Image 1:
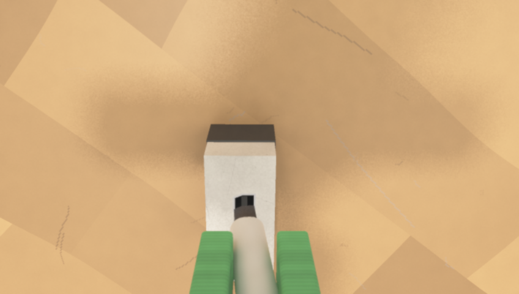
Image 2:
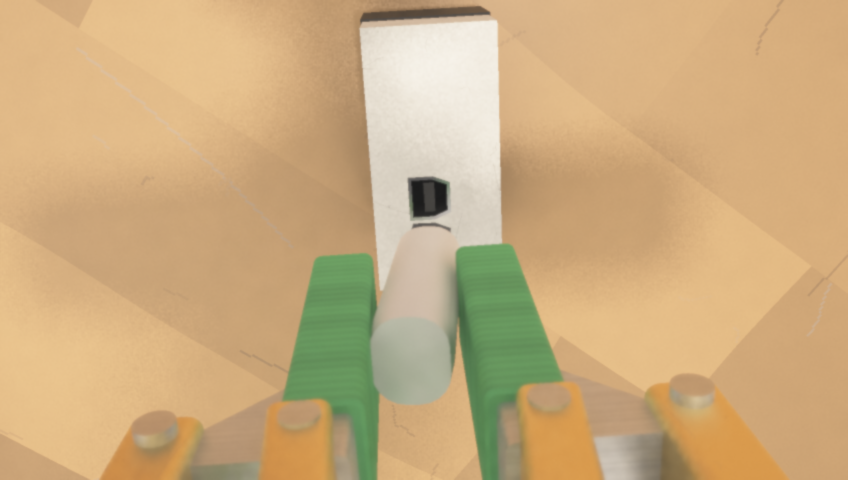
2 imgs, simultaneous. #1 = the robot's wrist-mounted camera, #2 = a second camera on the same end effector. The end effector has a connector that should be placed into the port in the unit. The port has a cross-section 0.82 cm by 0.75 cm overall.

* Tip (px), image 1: (244, 215)
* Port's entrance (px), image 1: (244, 204)
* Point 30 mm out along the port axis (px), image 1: (242, 246)
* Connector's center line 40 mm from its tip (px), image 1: (255, 288)
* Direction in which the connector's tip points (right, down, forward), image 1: [-0.11, -0.39, 0.91]
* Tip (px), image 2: (433, 242)
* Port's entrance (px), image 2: (429, 198)
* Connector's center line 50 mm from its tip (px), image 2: (412, 353)
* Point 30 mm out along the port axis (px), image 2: (436, 247)
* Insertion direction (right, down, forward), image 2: [-0.04, -0.34, 0.94]
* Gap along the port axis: 1.61 cm
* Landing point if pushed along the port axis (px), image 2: (429, 216)
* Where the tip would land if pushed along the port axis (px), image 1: (244, 195)
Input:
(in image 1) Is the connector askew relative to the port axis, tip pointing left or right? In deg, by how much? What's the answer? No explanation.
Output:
Left, 6 deg
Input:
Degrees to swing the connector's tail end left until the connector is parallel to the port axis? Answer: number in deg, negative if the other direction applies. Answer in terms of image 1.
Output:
6
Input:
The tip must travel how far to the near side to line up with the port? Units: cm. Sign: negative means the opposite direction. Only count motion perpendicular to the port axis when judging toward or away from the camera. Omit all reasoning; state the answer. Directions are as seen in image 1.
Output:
-0.41
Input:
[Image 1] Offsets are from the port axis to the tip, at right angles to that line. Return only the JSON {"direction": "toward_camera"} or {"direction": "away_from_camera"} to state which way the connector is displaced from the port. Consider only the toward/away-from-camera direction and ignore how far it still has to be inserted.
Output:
{"direction": "toward_camera"}
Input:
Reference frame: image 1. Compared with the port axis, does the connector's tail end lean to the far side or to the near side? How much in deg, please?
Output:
Far side, 2 deg
